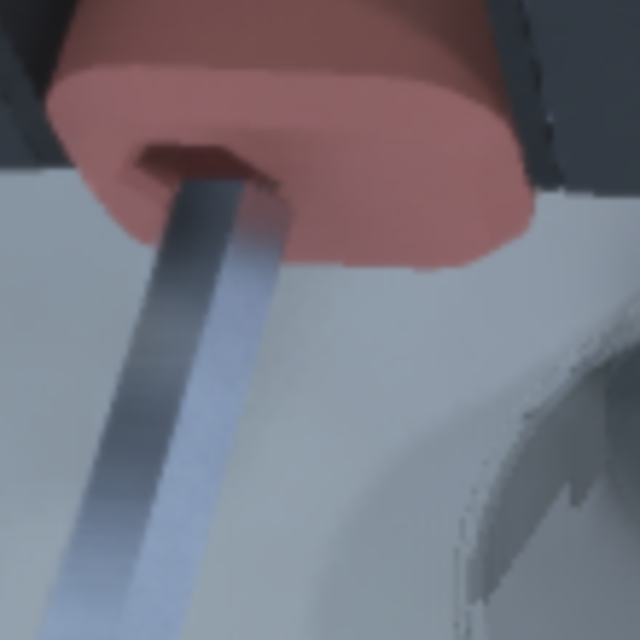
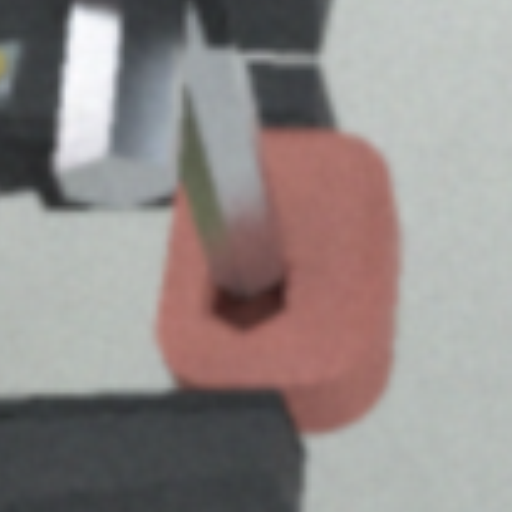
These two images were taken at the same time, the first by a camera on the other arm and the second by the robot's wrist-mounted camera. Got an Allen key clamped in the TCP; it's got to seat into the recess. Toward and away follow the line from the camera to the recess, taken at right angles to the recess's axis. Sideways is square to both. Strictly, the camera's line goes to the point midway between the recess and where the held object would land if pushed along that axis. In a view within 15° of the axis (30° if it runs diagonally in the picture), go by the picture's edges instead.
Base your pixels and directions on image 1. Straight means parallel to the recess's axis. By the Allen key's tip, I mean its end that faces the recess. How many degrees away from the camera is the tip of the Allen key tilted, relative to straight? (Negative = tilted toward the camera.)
-3.0°

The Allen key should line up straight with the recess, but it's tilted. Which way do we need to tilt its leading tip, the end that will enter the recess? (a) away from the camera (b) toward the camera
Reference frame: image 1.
a

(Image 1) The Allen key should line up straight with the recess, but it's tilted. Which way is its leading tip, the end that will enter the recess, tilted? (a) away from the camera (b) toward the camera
b

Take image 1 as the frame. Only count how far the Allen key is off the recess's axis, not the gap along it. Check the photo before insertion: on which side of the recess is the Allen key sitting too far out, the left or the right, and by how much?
The right, 2.4 mm

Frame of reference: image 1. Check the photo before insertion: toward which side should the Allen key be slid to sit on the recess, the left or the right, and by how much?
The left, 2.4 mm

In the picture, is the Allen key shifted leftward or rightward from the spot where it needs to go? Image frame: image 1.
It's shifted rightward.
